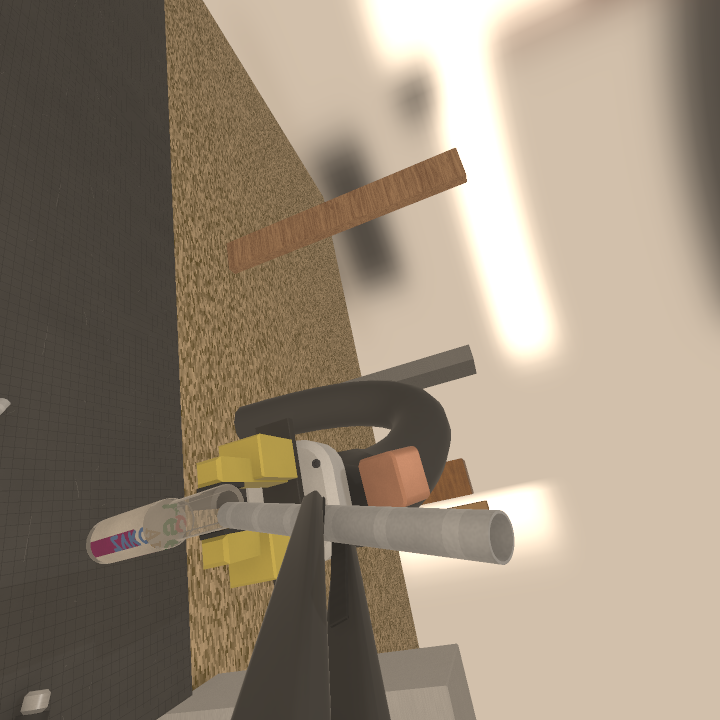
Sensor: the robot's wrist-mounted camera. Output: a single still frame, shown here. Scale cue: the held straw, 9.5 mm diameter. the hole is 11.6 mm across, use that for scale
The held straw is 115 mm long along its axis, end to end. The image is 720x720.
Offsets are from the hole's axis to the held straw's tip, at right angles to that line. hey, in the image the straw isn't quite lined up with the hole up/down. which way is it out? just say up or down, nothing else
down
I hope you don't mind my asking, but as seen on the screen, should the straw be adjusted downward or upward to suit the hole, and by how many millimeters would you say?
Upward, 4 mm
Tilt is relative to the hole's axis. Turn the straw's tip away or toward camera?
toward
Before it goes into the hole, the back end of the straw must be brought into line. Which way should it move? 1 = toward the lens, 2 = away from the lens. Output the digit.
2
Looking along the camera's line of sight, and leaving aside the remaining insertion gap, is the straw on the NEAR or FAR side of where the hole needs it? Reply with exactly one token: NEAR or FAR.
NEAR
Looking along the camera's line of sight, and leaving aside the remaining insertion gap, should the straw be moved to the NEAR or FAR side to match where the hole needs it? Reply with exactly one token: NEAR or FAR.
FAR
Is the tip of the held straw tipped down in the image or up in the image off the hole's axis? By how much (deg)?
8.4 degrees up
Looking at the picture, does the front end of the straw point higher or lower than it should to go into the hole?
higher
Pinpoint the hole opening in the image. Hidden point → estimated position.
(228, 505)
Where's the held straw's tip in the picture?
(228, 514)
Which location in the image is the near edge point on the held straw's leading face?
(217, 517)
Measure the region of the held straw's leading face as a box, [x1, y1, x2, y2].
[217, 501, 240, 527]
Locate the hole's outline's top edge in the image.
(225, 490)
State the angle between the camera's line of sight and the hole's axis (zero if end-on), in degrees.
41.0
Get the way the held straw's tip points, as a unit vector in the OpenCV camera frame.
[-0.67, 0.23, 0.70]
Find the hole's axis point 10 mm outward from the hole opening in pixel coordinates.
(245, 499)
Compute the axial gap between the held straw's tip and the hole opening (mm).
3
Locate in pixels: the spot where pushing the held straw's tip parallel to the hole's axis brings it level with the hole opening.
(224, 515)
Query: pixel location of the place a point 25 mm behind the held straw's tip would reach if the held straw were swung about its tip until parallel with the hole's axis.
(275, 501)
